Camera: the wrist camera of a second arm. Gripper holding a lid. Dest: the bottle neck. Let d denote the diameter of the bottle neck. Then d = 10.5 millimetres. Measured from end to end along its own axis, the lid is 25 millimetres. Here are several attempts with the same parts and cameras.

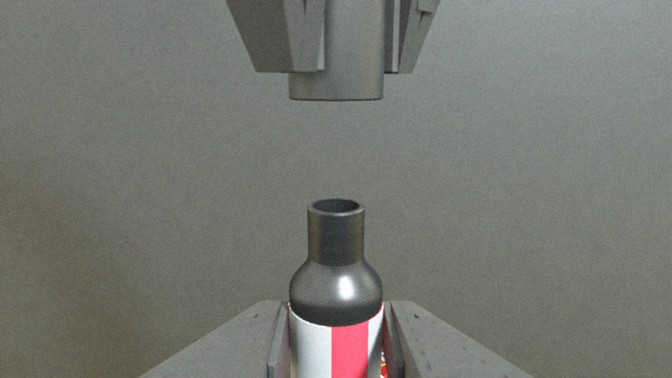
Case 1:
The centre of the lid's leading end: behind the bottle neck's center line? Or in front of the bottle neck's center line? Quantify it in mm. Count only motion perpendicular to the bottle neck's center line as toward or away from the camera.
0.0 mm
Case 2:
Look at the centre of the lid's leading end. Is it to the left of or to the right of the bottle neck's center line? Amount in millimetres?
0.0 mm
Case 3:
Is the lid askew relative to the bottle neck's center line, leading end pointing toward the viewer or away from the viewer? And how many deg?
0°
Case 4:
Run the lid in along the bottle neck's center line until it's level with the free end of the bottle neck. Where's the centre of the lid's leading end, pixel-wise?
(336, 205)

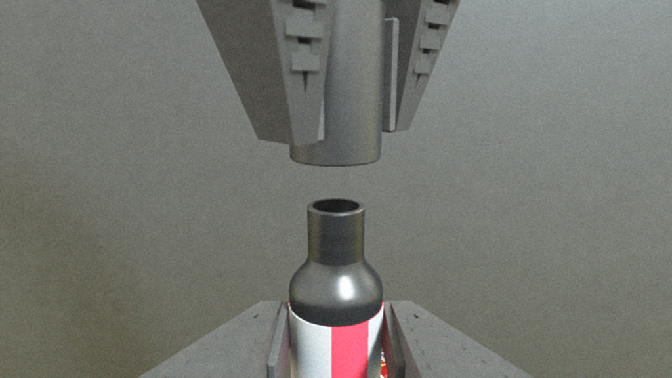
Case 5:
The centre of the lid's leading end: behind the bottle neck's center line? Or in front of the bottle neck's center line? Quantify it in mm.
0.2 mm in front
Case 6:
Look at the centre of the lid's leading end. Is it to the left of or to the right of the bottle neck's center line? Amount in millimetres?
0.1 mm left
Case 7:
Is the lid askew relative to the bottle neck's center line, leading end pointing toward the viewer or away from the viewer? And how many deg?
0°
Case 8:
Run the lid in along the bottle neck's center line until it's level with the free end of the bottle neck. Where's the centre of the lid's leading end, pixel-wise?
(335, 205)

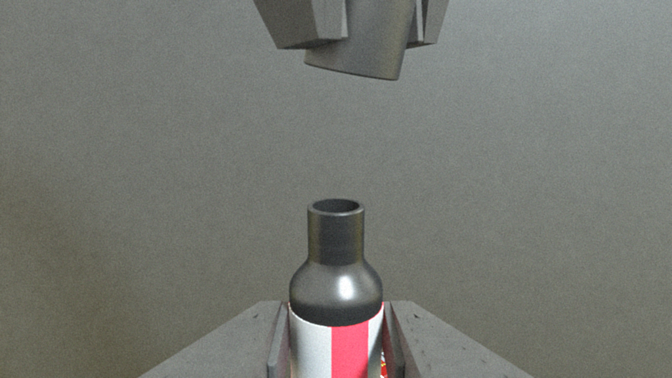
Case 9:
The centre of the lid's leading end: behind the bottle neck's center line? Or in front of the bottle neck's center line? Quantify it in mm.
0.7 mm in front
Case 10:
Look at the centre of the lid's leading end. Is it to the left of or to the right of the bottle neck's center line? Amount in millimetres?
2.5 mm right
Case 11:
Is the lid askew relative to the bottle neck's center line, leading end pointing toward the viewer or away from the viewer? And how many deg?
5° away
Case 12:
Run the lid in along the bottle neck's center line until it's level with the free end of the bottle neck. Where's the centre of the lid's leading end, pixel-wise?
(349, 206)

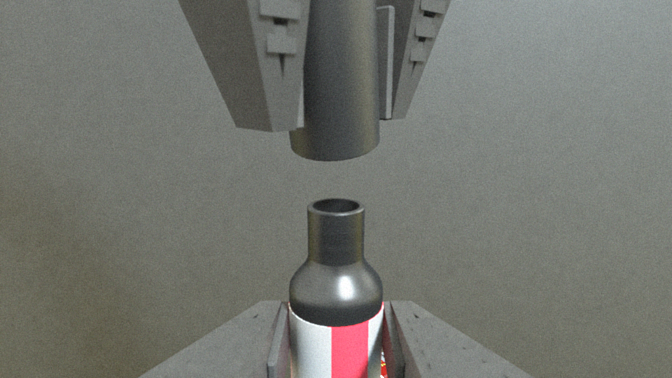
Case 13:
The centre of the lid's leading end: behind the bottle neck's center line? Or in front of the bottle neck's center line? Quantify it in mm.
1.9 mm behind
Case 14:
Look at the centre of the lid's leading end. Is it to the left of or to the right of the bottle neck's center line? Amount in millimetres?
0.1 mm left
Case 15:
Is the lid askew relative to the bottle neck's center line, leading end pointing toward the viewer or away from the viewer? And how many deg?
14° away
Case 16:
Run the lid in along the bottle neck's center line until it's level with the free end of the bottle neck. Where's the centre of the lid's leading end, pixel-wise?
(335, 202)

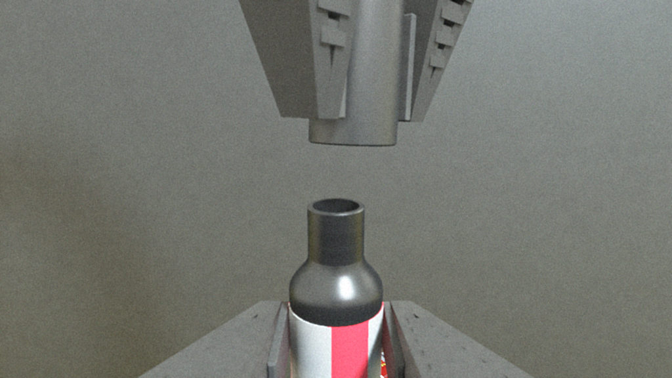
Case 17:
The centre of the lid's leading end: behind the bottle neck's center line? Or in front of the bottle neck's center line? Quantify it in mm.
2.9 mm behind
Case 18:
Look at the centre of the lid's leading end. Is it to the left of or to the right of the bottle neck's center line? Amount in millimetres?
2.9 mm right
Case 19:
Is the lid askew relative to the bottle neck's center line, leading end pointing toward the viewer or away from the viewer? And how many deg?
5° toward
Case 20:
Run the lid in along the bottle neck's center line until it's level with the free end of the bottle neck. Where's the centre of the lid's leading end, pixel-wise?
(351, 201)

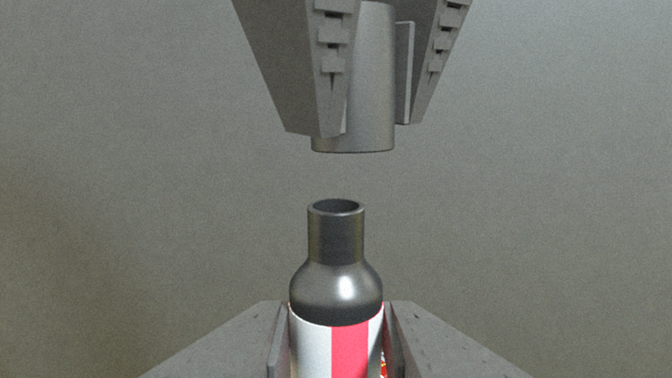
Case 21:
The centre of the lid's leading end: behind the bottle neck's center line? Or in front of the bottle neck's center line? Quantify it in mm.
6.8 mm behind
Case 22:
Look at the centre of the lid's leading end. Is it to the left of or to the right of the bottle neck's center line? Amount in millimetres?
3.0 mm right
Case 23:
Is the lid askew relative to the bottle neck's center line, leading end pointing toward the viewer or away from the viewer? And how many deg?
4° toward
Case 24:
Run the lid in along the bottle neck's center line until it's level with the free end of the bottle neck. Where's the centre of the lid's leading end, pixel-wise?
(352, 195)

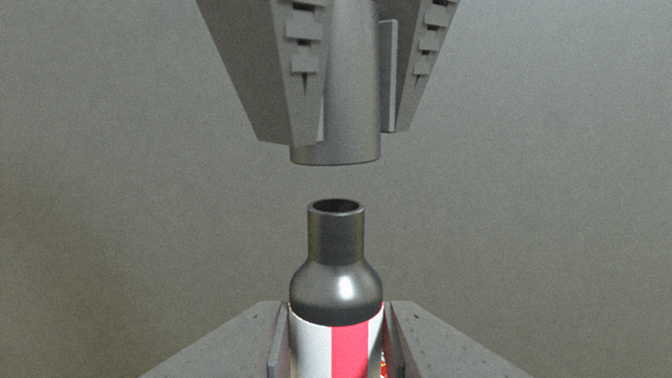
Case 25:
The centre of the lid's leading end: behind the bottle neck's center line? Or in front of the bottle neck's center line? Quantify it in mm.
0.2 mm in front
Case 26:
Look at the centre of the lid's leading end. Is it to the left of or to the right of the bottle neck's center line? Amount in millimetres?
0.1 mm left
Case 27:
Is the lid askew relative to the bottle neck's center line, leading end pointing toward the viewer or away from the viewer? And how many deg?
3° toward
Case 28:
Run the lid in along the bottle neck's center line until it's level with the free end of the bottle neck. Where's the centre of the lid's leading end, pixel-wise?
(335, 205)

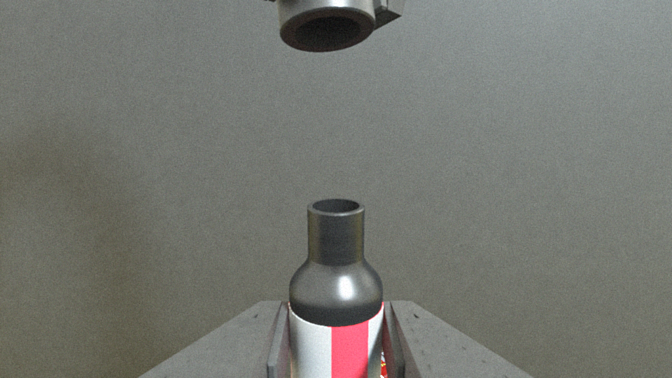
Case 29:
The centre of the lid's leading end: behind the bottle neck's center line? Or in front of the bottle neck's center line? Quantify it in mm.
1.2 mm behind
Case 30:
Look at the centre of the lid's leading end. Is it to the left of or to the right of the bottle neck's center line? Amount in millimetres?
1.3 mm left
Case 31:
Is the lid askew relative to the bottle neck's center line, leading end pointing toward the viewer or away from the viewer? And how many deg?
19° toward
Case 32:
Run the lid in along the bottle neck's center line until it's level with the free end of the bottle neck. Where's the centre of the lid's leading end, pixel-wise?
(328, 203)
